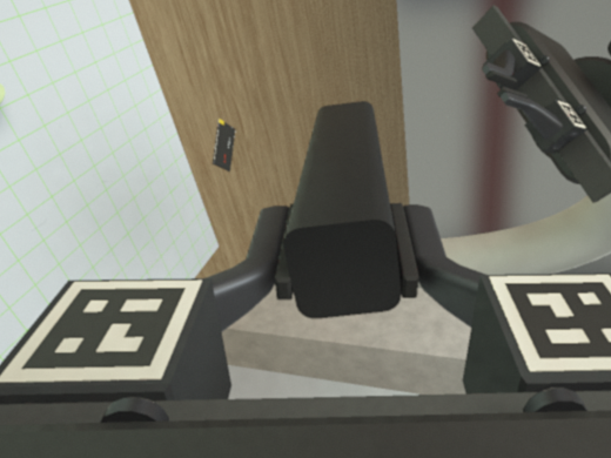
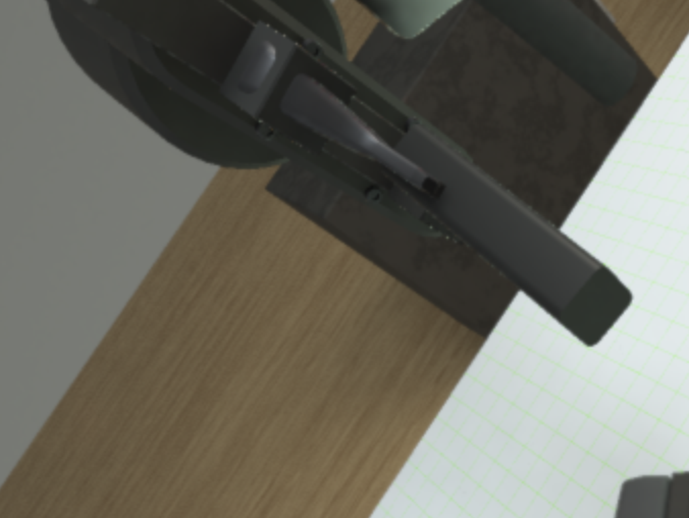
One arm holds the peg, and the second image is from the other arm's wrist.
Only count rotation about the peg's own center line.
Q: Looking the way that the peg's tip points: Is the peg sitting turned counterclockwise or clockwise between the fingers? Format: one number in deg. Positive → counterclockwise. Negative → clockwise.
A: +7

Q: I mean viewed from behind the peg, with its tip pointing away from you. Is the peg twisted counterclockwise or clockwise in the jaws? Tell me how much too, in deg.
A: Counterclockwise, 7°

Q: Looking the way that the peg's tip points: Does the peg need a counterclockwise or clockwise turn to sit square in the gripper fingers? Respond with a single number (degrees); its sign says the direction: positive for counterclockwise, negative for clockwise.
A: -7

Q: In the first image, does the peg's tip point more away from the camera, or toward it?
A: Away
